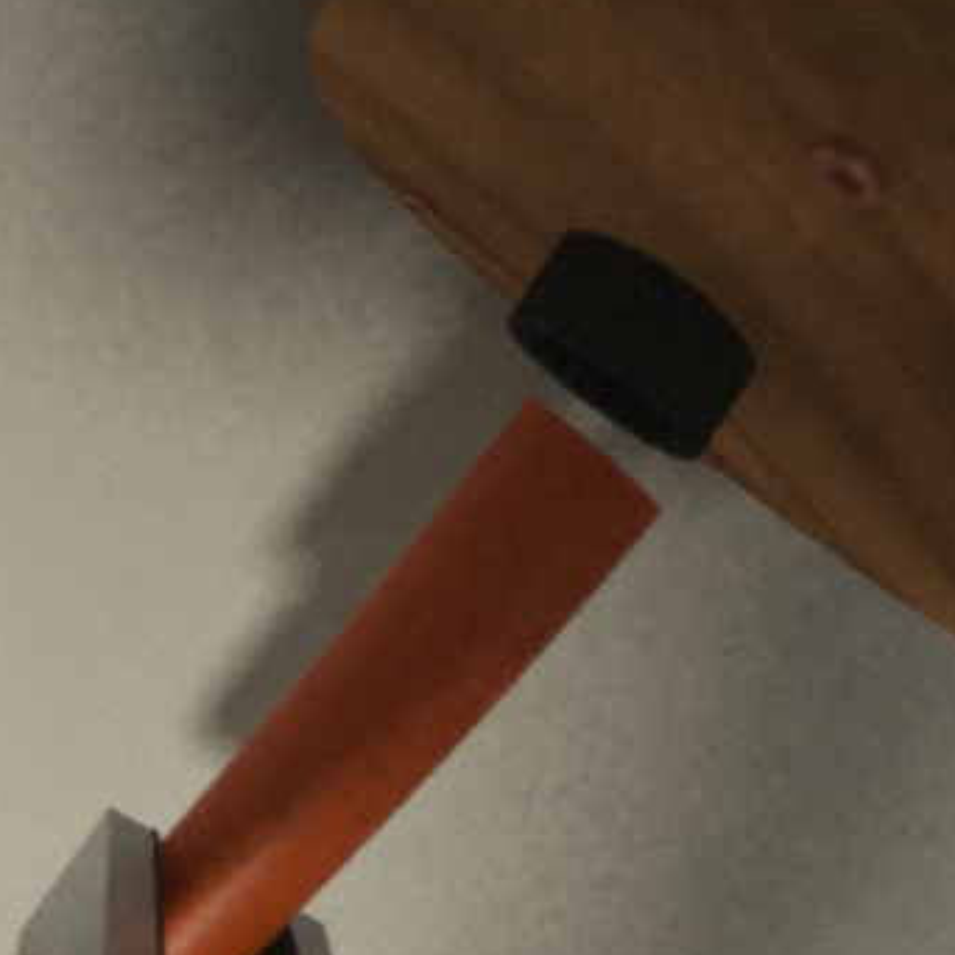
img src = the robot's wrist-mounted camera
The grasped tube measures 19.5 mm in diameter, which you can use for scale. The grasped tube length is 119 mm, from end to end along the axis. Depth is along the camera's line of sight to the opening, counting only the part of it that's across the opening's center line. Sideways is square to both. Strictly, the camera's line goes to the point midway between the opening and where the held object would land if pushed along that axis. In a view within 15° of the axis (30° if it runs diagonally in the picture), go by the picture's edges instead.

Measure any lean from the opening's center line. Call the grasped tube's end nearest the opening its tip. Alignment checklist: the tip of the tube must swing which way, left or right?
left
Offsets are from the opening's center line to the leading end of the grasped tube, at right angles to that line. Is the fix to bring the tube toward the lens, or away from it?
Away from the lens, 4.8 mm.
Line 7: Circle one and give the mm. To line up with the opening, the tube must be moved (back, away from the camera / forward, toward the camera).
Back, away from the camera, 4.8 mm
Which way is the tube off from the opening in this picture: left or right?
right
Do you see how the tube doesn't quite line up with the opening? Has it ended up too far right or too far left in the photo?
It's ended up too far right.
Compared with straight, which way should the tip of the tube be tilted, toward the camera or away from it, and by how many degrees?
Away from the camera, 5°
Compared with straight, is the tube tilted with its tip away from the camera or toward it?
It's tilted with its tip toward the camera.
